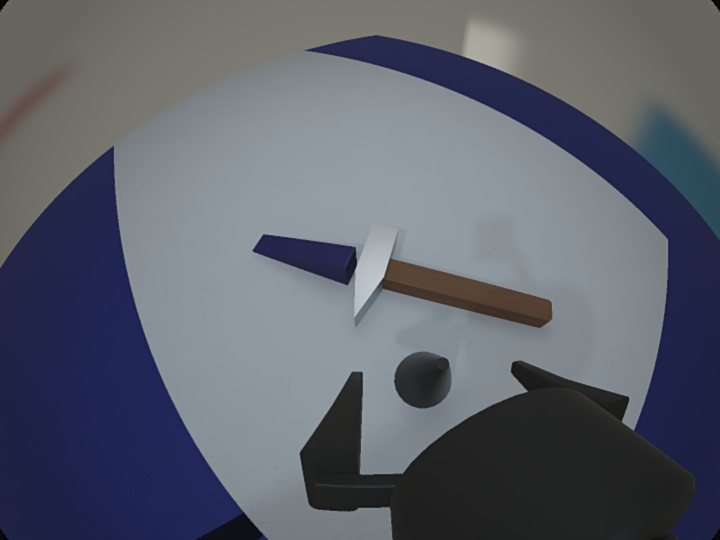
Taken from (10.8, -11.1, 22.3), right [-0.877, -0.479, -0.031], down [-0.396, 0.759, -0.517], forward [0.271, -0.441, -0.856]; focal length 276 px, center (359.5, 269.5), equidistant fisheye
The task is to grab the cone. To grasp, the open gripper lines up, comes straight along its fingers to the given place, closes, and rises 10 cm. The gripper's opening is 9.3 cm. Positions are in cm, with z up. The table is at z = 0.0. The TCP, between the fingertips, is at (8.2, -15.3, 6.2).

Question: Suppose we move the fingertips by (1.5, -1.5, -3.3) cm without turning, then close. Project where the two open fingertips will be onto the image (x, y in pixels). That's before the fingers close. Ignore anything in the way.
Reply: (355, 356) and (480, 351)

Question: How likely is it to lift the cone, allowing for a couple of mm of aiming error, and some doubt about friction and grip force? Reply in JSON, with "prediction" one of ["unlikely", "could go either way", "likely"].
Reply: {"prediction": "could go either way"}
